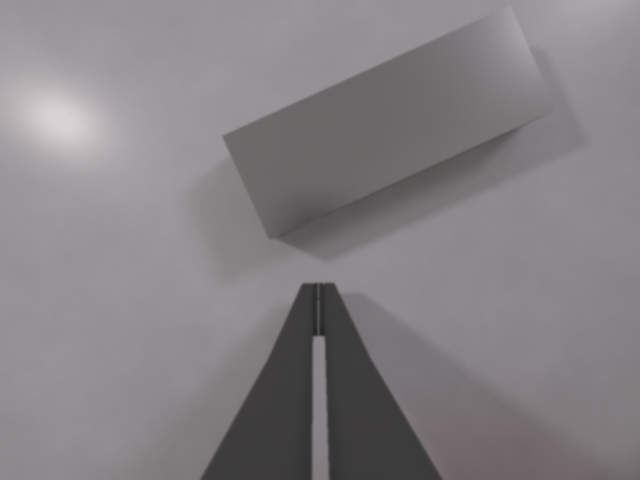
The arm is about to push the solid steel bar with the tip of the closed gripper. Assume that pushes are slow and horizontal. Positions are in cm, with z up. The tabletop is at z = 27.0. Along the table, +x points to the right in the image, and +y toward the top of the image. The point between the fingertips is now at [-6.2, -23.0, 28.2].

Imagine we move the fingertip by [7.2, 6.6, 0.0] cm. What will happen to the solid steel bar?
It slides, and turns counterclockwise by about 5° (seen from above).

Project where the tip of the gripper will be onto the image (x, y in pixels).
[486, 130]
